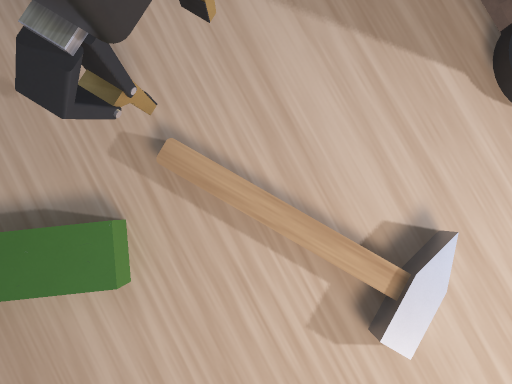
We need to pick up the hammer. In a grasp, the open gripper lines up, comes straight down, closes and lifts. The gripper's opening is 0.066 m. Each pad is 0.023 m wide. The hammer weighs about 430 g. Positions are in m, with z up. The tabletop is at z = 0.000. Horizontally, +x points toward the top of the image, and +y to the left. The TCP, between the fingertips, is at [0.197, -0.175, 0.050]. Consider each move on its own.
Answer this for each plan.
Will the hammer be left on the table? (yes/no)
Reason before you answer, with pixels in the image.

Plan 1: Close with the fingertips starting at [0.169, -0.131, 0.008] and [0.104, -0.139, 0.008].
Open fingertips: [127, 114] and [135, 195]
Their height above the table: 0.008 m
Way in: clear.
Between the pads: nothing. They close 0.011 m to the side of it.
Answer: yes

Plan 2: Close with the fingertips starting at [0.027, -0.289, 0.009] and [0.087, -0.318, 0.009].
Open fingertips: [326, 293] and [362, 216]
Their height above the table: 0.009 m
Way in: clear.
The fingers overlap it by 0.010 m from their tips.
Width at the pads: 0.023 m
Once gripped, the pads press on it head-on.
Weight: about 430 g
Center of mass: [395, 287], 0.045 m horizontally from the middle of where it's gripped
The pads can hold that.
Answer: no

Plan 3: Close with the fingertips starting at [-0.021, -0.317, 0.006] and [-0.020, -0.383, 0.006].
Open fingertips: [363, 356] and [448, 355]
Their height above the table: 0.006 m
Way in: clear.
The fingers overlap it by 0.019 m from their tips.
They only catch its edge, so the first finger pushes it aside.
Answer: yes

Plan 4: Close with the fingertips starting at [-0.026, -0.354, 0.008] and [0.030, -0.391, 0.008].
Open fingertips: [412, 363] and [457, 290]
Their height above the table: 0.008 m
Way in: clear.
Between the pads: nothing. They close 0.002 m to the side of it.
Answer: yes

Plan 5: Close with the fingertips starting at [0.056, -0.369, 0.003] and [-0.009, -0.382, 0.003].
Open fingertips: [425, 256] and [445, 339]
Their height above the table: 0.003 m
Way in: a finger hits the hammer at [453, 257].
Answer: yes
